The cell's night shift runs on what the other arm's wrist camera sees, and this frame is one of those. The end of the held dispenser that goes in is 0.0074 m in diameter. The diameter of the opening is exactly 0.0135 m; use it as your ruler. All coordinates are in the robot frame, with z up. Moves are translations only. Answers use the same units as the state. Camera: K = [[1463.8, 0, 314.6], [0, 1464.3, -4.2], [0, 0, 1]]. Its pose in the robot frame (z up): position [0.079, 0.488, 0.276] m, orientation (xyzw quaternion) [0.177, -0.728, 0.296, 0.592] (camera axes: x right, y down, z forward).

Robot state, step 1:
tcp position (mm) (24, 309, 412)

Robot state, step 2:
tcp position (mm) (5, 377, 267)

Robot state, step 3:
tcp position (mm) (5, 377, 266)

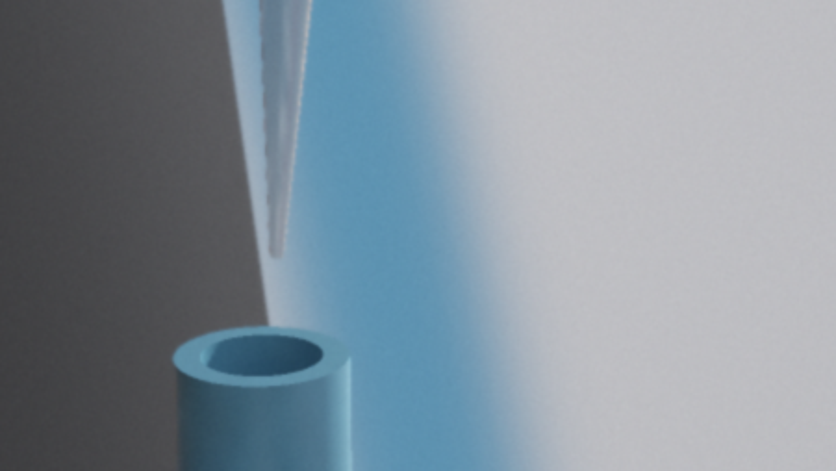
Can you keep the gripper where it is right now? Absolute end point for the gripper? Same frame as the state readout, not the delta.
(5, 377, 266)
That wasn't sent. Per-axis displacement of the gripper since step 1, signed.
(-19, 68, -146)
